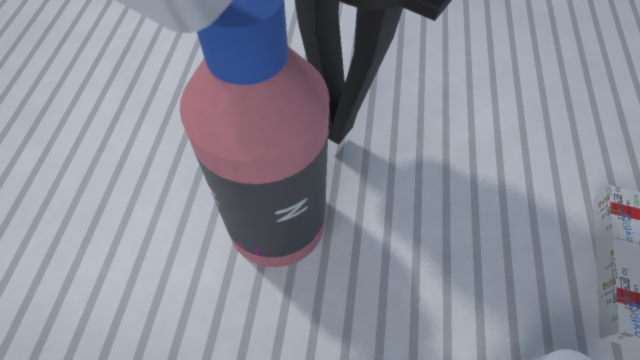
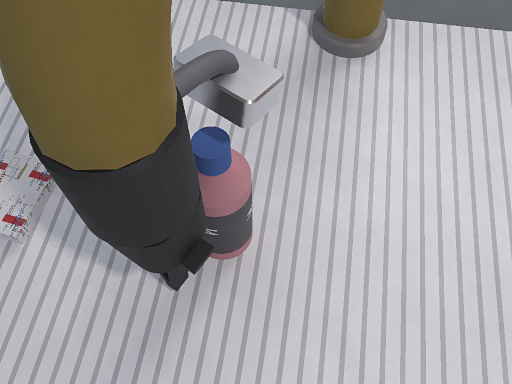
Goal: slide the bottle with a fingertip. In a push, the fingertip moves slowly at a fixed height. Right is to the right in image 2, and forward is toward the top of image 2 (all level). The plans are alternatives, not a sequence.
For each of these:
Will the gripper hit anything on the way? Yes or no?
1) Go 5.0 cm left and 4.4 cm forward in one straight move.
No
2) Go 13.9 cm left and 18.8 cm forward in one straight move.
Yes
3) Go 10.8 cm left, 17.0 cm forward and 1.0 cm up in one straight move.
Yes
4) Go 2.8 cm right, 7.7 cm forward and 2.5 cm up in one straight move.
Yes
